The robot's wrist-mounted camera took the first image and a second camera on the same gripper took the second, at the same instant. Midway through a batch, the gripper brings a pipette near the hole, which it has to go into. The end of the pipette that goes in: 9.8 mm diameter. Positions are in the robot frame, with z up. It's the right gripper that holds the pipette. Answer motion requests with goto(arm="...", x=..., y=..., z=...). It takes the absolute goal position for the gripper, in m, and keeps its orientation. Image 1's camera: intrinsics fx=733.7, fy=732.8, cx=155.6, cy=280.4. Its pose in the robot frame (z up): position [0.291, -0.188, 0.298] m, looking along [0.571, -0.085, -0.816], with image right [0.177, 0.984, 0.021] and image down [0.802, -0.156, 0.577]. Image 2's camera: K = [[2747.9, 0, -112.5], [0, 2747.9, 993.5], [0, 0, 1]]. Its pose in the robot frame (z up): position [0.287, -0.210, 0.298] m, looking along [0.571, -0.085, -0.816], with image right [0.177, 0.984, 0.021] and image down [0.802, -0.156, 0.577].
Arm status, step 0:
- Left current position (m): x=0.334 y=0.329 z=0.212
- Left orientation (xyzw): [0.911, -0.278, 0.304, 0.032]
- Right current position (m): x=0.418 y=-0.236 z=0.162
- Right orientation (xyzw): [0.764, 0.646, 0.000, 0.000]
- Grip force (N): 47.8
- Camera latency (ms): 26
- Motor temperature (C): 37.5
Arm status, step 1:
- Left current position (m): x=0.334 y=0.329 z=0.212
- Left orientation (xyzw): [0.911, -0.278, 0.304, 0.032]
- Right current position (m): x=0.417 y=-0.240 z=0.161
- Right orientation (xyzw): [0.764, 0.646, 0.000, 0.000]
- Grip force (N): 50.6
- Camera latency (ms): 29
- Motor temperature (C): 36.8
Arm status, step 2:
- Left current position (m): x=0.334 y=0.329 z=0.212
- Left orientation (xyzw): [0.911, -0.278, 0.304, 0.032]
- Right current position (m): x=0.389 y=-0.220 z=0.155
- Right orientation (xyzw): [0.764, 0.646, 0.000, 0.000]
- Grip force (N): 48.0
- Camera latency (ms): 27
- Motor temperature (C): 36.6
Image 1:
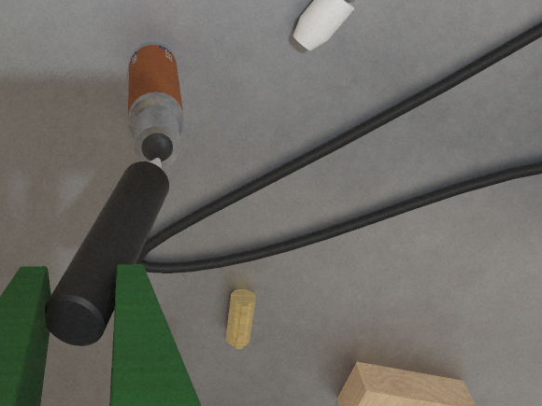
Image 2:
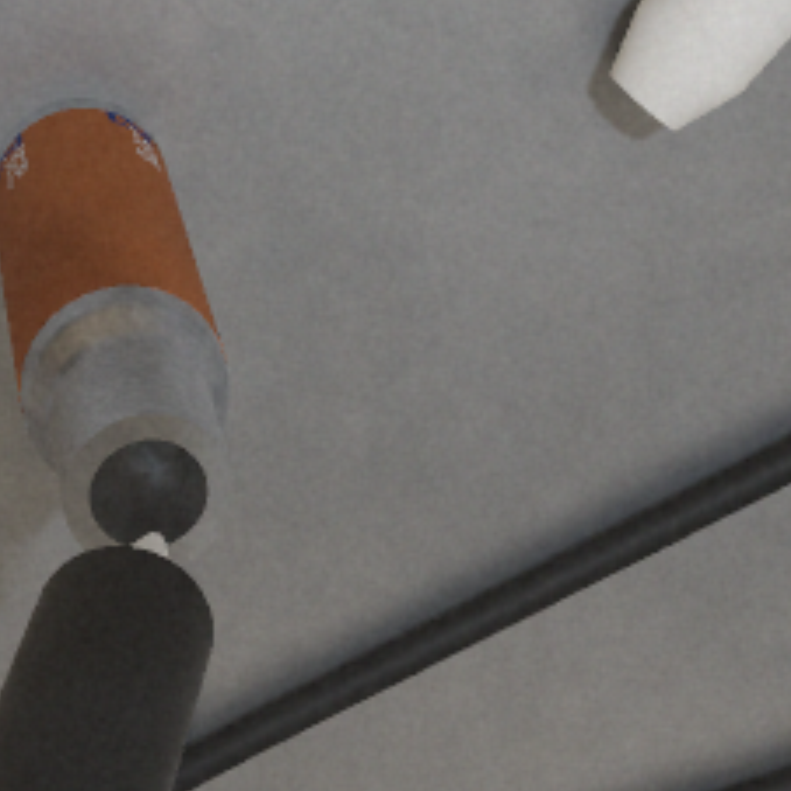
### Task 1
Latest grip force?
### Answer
48.0 N

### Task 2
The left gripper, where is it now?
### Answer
x=0.334 y=0.329 z=0.212

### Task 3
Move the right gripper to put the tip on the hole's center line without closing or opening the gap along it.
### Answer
goto(arm="right", x=0.387, y=-0.220, z=0.155)
